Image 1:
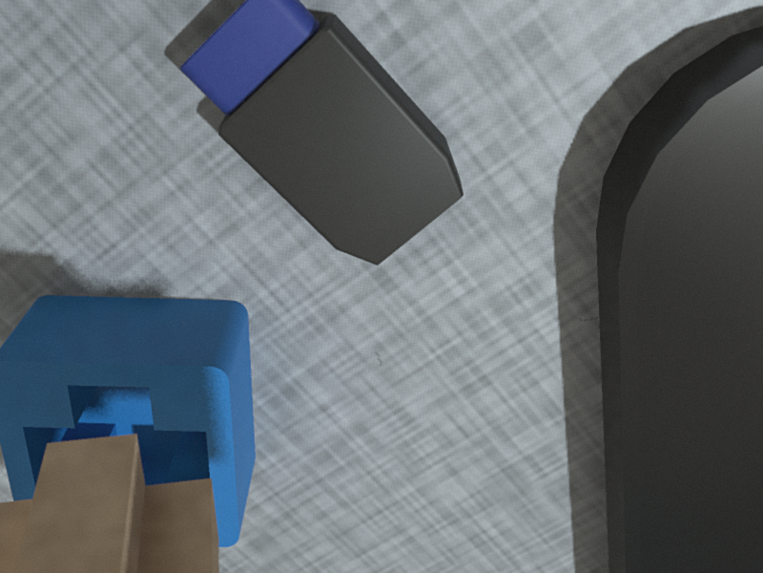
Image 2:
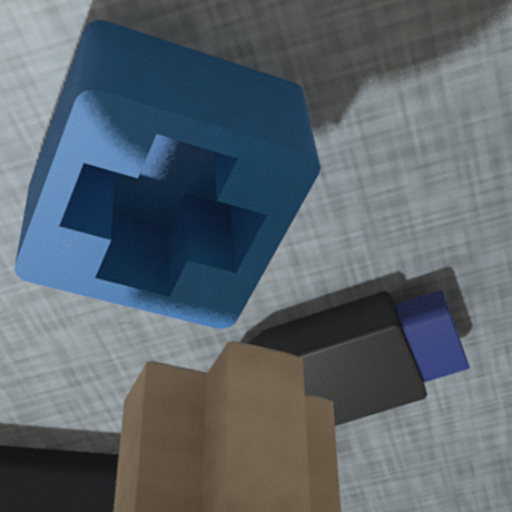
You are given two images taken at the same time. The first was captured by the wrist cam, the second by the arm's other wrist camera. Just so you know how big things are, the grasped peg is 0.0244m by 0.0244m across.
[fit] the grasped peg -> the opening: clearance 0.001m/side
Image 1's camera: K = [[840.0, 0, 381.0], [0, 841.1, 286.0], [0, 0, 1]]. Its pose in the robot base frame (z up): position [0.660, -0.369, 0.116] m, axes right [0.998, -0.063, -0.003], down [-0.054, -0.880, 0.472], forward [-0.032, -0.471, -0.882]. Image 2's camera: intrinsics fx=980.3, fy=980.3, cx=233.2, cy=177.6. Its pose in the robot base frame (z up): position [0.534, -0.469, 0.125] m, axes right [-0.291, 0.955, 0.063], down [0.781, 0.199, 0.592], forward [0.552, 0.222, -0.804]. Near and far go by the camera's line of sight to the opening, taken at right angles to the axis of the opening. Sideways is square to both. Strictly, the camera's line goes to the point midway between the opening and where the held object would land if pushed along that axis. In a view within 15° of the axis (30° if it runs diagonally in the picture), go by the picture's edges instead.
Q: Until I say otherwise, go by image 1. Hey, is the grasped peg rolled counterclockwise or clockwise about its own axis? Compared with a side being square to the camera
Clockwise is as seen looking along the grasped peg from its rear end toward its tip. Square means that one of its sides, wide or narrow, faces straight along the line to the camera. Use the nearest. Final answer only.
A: Counterclockwise
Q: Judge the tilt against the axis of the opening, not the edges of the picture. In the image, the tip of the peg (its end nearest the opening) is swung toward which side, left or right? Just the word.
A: left
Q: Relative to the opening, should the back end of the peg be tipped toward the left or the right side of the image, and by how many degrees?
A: Toward the left side, 10 degrees
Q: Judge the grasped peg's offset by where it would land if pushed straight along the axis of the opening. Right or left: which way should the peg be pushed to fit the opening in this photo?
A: It should be pushed to the left.
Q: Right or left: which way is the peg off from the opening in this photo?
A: It's off to the right.
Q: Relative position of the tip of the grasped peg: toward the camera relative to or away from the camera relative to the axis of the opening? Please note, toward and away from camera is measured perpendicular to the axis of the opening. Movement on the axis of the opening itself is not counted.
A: Toward
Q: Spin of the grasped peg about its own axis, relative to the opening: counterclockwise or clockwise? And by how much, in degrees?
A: 1 deg counterclockwise
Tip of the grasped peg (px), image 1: (109, 515)
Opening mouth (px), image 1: (119, 460)
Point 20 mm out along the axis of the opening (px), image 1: (75, 563)
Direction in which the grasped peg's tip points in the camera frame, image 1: [-0.18, -0.47, 0.87]
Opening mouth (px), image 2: (163, 220)
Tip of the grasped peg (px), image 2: (228, 393)
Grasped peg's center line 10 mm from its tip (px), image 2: (227, 467)
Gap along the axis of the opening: 22.7 mm
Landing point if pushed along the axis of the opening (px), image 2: (219, 273)
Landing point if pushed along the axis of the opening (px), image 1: (156, 401)
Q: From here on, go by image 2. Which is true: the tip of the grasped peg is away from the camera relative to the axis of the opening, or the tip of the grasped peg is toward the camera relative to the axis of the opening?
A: Away
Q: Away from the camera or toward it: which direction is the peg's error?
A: Away from the camera.
